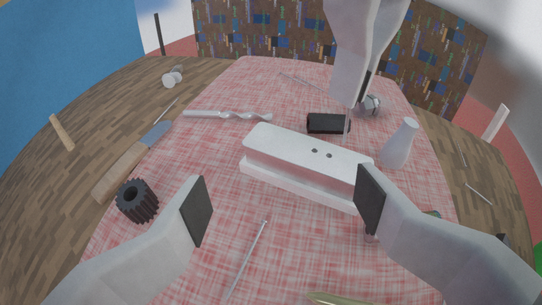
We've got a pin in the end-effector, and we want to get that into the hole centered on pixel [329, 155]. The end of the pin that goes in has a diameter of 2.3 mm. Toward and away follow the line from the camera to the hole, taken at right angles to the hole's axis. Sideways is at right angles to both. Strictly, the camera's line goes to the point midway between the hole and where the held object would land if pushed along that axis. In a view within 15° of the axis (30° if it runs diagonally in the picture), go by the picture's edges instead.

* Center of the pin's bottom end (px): (343, 144)
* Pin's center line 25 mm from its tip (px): (347, 115)
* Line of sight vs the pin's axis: 43°
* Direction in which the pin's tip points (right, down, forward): [0.16, 0.64, 0.75]
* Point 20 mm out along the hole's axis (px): (335, 135)
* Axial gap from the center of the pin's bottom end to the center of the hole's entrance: 17 mm
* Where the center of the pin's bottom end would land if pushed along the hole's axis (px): (337, 161)

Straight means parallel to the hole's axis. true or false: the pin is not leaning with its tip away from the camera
false

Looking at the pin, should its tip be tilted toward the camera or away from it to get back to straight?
toward

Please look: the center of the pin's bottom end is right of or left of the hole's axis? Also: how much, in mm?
Right, 7 mm

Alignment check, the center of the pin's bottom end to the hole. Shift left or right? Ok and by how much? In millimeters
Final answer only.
Left, 7 mm

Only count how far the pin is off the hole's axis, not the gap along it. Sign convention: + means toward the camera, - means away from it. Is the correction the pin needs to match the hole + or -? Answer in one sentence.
The correction is -.

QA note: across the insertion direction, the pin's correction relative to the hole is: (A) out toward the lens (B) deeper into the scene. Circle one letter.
B

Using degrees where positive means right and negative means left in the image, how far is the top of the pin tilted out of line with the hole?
-7°

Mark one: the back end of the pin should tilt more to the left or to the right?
right
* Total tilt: 10°
